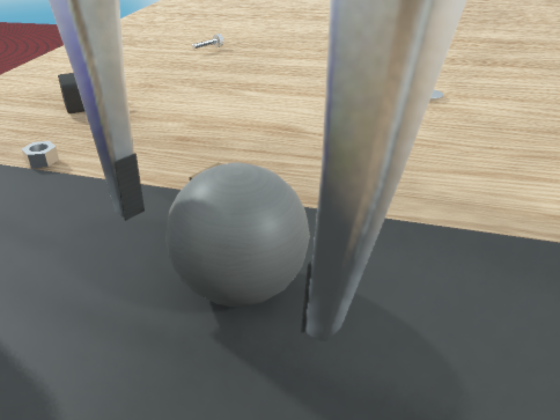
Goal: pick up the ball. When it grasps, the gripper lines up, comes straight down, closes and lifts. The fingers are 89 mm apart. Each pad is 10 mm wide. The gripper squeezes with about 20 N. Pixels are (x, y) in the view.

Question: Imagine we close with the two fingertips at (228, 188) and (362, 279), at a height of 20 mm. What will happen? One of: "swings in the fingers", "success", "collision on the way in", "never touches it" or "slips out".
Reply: slips out
